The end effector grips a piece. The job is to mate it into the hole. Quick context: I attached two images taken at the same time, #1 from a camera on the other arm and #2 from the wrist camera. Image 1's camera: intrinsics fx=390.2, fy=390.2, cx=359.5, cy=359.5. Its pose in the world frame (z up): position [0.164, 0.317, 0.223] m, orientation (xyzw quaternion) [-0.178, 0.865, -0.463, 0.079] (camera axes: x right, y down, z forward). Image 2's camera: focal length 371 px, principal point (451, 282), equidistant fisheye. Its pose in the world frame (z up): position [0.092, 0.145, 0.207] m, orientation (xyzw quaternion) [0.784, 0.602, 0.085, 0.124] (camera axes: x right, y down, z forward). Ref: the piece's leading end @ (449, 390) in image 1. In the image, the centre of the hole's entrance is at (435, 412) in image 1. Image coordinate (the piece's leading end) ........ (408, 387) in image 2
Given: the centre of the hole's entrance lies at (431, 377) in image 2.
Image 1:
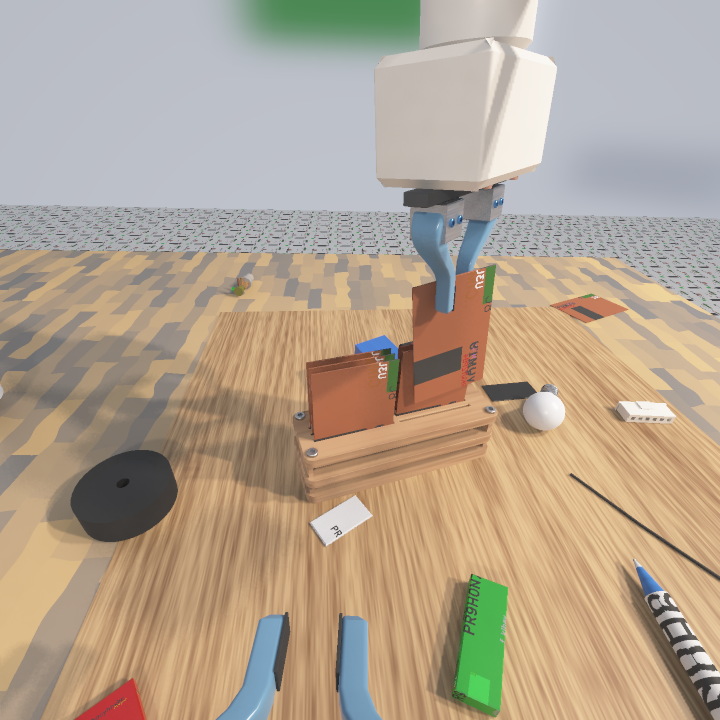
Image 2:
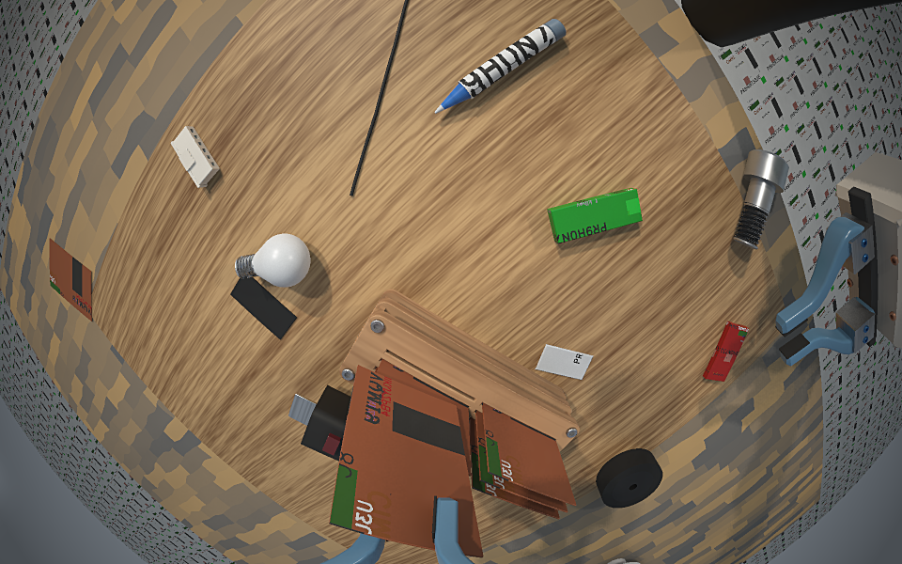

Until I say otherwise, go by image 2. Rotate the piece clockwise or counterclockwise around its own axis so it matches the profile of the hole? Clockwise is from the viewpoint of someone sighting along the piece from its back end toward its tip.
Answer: clockwise
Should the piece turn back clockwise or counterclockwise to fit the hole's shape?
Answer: clockwise
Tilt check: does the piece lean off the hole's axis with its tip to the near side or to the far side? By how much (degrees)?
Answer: near side, 3 degrees
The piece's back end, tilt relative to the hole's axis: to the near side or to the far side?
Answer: far side
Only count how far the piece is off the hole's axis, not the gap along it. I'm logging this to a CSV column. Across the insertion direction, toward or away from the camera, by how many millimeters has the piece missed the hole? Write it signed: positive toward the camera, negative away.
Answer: 1
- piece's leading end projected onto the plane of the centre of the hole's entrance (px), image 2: (411, 371)
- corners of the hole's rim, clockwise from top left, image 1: (400, 419), (467, 404), (468, 405), (401, 421)
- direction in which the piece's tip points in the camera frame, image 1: [0.10, 0.80, 0.60]
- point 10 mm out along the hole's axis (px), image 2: (430, 387)
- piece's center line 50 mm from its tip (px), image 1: (452, 329)
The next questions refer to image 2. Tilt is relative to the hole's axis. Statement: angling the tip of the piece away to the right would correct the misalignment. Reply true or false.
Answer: true
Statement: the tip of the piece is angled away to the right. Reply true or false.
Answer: false
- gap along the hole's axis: 14 mm
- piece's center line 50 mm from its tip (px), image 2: (409, 464)
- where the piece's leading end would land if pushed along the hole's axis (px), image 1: (445, 406)
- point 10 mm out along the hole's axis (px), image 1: (437, 401)
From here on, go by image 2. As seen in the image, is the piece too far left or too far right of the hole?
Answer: Too far left
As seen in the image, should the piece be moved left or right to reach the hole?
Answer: Right
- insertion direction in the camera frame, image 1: [-0.03, 0.83, 0.56]
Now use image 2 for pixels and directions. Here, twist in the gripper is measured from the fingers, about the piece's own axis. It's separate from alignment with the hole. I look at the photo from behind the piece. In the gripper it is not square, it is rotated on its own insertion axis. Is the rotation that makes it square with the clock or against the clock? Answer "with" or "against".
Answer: against
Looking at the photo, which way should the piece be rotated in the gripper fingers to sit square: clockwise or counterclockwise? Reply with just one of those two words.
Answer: counterclockwise
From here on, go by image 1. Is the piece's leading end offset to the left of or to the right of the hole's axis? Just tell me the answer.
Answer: right
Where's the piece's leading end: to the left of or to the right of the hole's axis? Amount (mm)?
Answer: right, 7 mm
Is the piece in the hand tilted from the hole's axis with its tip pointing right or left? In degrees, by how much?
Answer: right, 6 degrees
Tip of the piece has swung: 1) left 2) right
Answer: 2
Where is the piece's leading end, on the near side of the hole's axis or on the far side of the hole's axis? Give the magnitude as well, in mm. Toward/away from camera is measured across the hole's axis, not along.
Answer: far side, 9 mm
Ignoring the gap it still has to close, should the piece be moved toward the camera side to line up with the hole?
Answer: Yes
